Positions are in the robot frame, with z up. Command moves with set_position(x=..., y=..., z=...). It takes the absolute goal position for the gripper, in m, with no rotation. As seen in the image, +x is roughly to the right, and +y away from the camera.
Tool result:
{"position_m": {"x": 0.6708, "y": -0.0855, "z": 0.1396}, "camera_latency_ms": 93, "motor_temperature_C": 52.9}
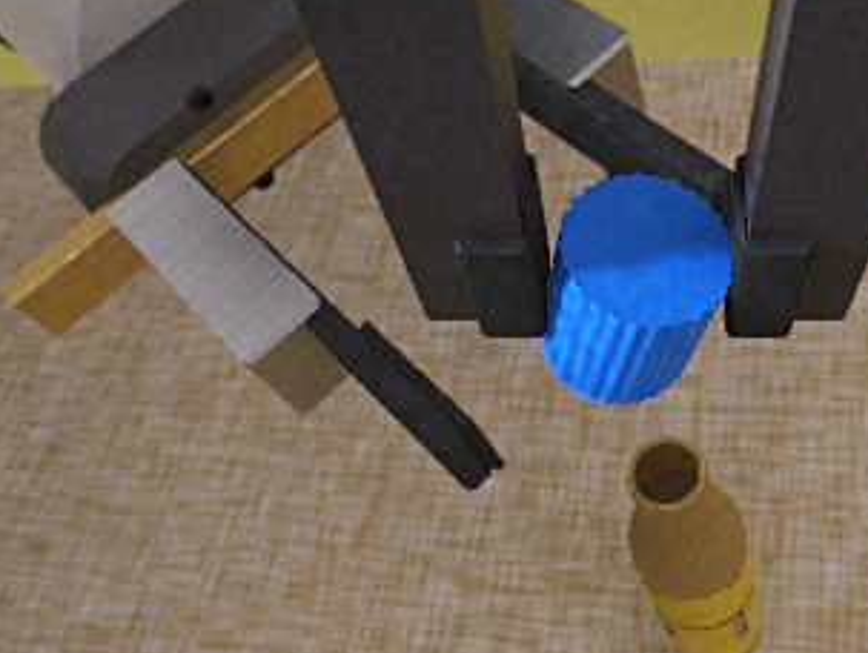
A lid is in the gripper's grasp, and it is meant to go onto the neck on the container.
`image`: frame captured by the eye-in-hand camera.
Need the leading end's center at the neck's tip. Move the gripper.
set_position(x=0.6718, y=-0.0867, z=0.0978)
